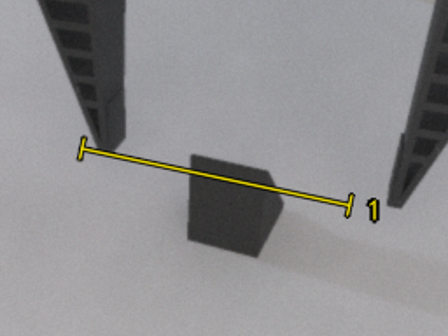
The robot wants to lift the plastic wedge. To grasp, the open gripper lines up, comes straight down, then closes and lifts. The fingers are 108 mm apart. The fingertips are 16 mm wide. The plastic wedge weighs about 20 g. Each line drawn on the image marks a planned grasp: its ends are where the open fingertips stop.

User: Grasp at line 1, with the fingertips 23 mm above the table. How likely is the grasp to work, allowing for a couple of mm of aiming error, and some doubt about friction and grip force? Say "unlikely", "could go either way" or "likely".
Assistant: likely
